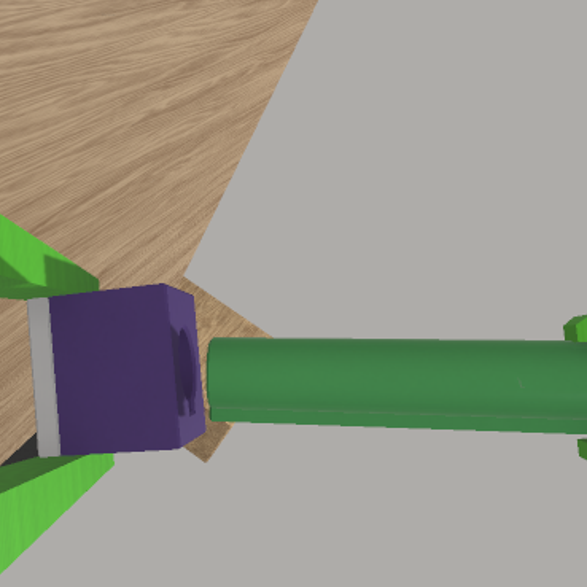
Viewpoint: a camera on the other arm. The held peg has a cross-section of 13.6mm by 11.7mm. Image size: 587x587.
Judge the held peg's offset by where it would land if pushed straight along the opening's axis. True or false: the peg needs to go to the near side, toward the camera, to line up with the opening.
False
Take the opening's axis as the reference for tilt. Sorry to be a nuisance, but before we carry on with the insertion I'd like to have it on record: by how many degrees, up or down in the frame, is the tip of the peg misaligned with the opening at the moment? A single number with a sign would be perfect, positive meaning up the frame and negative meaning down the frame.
+6.0°
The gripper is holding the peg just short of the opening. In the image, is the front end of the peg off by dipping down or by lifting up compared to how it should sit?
up
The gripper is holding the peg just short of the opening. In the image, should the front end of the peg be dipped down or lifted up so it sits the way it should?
down
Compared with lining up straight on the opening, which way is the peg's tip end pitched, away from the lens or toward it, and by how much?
Toward the lens, 2.4°
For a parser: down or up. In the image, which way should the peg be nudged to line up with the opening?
up
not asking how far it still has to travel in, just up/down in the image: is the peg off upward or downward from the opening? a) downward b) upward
a
